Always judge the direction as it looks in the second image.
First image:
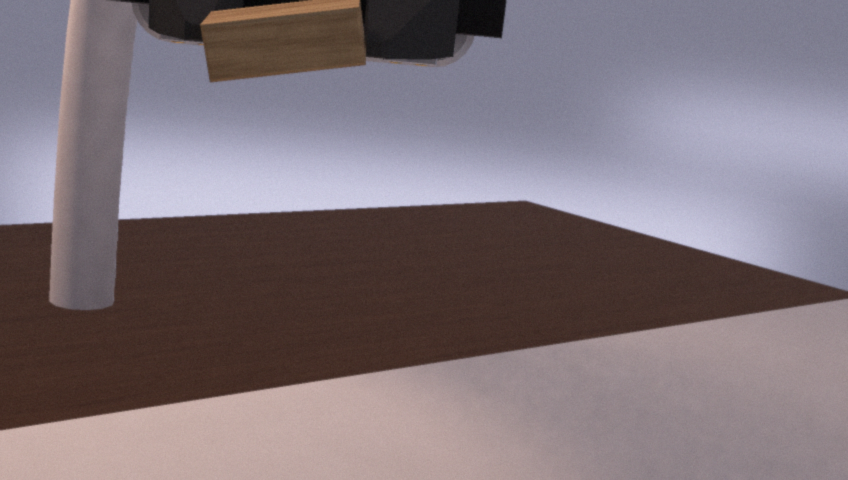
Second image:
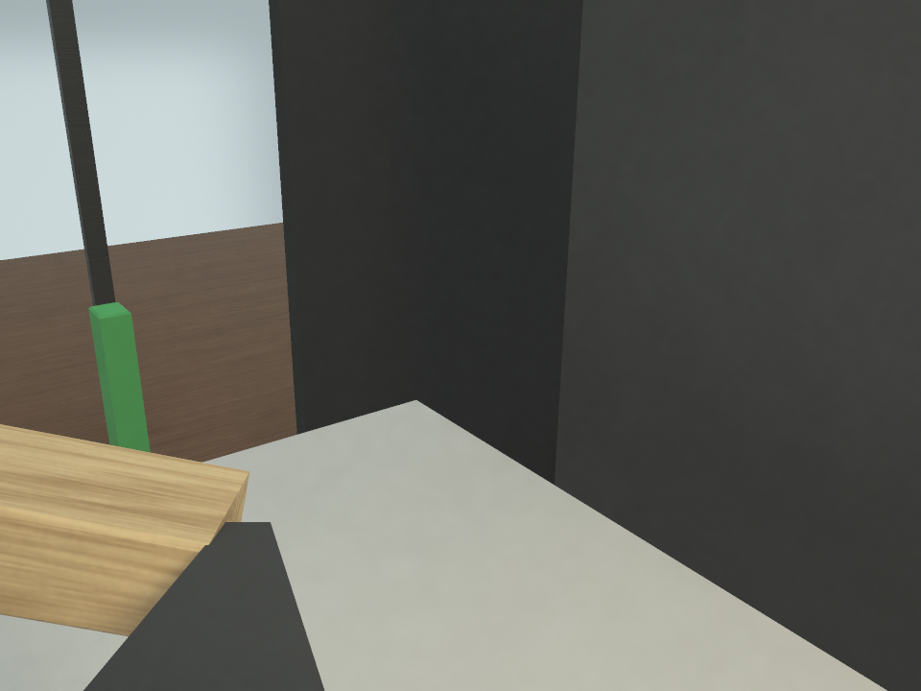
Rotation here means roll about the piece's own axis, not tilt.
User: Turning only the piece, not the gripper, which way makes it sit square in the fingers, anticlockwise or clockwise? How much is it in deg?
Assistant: anticlockwise, 12°

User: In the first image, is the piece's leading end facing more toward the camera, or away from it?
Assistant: toward
